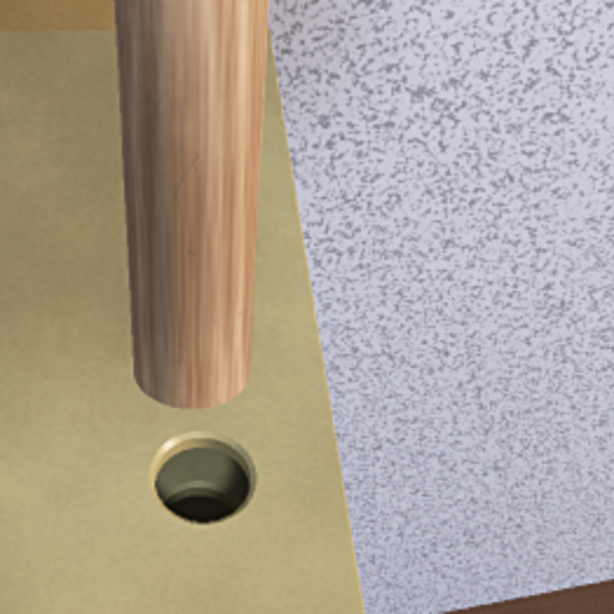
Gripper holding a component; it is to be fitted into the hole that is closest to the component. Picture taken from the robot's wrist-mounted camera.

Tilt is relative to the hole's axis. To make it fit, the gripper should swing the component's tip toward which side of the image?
Left
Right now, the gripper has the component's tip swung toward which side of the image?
Right
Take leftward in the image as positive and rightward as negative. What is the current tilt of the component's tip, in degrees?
-2°
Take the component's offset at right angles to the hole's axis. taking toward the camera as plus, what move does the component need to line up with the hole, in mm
-4.4 mm
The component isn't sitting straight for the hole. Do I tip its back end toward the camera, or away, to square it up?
Toward
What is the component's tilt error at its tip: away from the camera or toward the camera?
The tip is off by 13° toward the camera.
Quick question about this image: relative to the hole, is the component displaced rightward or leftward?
It's displaced leftward.
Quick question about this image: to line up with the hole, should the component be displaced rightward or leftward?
It should be displaced rightward.
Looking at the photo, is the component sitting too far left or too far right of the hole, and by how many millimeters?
Too far left, 2.0 mm
